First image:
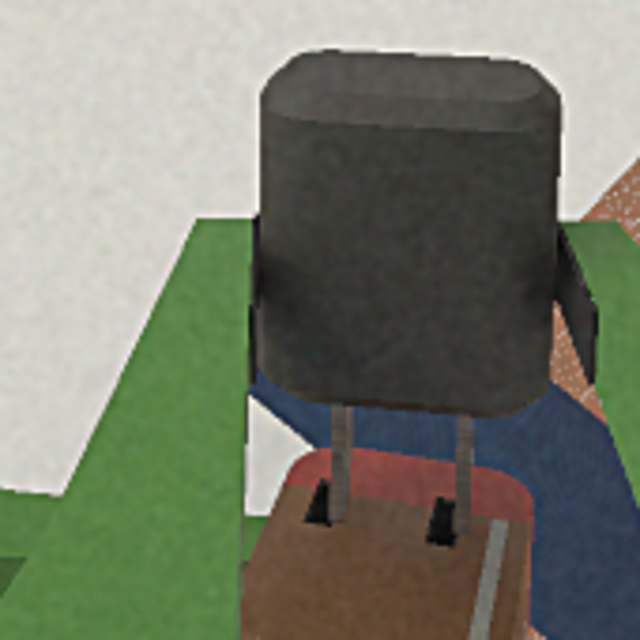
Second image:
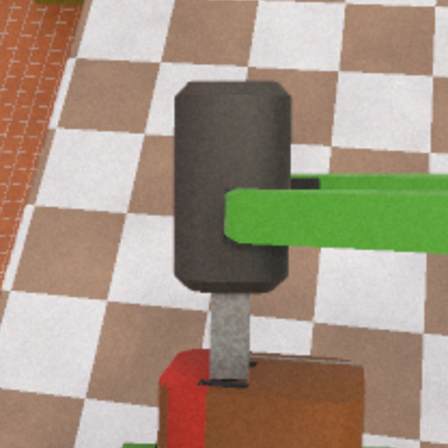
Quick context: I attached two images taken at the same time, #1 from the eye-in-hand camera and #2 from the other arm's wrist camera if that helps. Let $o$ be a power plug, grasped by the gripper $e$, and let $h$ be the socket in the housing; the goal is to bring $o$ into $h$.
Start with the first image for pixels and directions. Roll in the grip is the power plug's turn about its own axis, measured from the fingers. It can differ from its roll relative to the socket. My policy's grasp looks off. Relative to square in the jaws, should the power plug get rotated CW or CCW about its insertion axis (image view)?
CCW

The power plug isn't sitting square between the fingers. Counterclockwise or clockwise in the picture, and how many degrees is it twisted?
Clockwise, 9°

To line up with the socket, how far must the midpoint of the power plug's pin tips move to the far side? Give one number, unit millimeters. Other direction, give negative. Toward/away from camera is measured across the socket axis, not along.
0.3

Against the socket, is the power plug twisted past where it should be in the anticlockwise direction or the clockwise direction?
anticlockwise

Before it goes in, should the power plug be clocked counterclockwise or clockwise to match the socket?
clockwise

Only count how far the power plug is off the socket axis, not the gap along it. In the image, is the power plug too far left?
No

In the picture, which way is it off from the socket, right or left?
right
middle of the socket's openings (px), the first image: (385, 511)
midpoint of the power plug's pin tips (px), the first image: (400, 512)
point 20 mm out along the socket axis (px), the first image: (388, 336)
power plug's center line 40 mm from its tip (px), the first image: (409, 149)
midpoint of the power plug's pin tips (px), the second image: (230, 369)
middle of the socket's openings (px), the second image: (228, 373)
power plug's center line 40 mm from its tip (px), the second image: (233, 132)
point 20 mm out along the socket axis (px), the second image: (232, 256)
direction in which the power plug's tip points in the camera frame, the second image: [0.00, 0.99, 0.14]
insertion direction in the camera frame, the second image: [-0.02, 0.99, 0.14]
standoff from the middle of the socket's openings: 0.2 mm
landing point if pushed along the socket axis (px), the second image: (230, 370)
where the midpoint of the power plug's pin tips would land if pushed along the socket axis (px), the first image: (400, 514)
